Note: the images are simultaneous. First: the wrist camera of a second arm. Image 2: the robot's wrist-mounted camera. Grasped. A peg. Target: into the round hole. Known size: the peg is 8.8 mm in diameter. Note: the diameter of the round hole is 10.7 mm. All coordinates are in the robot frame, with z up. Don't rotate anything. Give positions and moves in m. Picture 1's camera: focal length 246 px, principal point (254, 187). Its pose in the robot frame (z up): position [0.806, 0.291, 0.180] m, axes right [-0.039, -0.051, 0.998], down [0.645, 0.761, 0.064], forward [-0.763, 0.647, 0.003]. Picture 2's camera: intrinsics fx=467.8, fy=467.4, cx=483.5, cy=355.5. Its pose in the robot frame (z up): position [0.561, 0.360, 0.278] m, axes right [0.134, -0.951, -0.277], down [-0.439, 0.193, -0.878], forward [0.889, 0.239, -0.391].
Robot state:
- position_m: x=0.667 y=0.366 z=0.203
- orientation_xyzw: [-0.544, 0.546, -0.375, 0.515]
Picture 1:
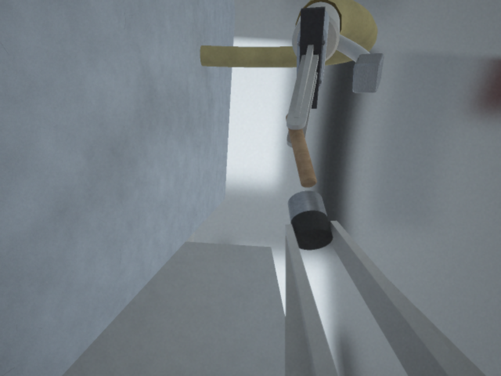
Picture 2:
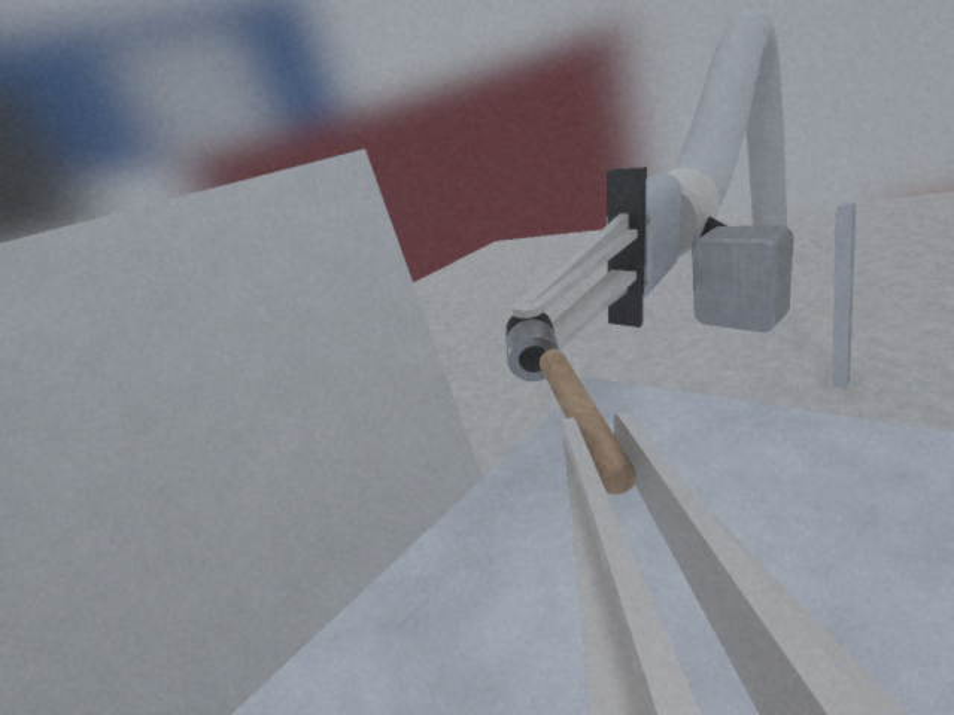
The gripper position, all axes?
x=0.667 y=0.366 z=0.203

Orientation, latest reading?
[-0.544, 0.546, -0.375, 0.515]

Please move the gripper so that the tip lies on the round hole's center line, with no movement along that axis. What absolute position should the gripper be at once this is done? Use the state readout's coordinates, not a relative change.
x=0.667 y=0.372 z=0.201
